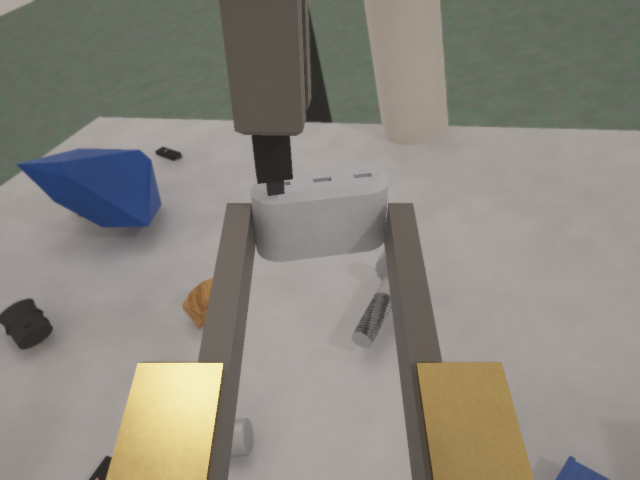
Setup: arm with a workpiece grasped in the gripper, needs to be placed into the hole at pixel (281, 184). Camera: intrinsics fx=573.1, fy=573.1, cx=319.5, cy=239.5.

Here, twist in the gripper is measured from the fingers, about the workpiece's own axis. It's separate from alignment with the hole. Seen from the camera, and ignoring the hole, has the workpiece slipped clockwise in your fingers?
No
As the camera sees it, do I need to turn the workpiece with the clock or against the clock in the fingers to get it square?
with
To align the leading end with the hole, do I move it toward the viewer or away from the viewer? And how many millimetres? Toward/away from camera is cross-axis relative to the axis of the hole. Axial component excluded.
6.4 mm away
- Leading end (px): (276,193)
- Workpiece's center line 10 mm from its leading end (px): (272,158)
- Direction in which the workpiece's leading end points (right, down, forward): [0.03, 0.78, 0.63]
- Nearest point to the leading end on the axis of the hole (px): (280,179)
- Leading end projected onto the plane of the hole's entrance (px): (276,198)
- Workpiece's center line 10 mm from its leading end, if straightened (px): (273,157)
